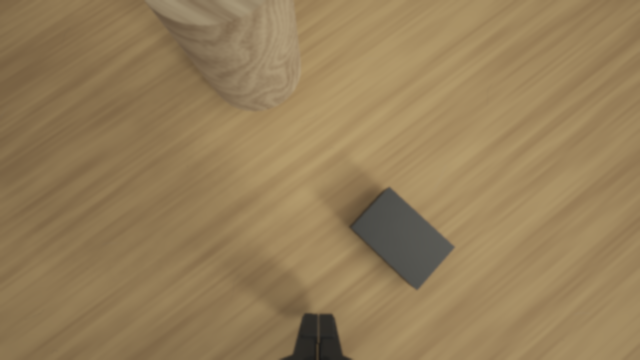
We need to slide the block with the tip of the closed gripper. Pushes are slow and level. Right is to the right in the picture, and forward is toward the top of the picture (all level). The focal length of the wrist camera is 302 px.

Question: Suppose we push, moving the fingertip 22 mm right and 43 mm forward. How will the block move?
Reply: It slides, and turns clockwise by about 35° (seen from above).
